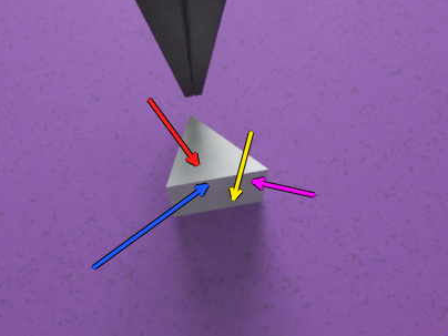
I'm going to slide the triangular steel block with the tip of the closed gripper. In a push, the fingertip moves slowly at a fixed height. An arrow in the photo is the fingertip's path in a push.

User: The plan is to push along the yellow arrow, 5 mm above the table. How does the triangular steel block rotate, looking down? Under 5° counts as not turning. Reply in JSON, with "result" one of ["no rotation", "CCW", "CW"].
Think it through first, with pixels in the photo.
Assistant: The push goes from (251, 132) to (233, 198).
In the photo, it goes mostly down.
The center of mass is at (209, 173). Projected to the push's height, it's at (210, 184).
The push's line passes right of the center of mass.
Pushing down, right of the center of mass, turns it clockwise.
Answer: {"result": "CW"}
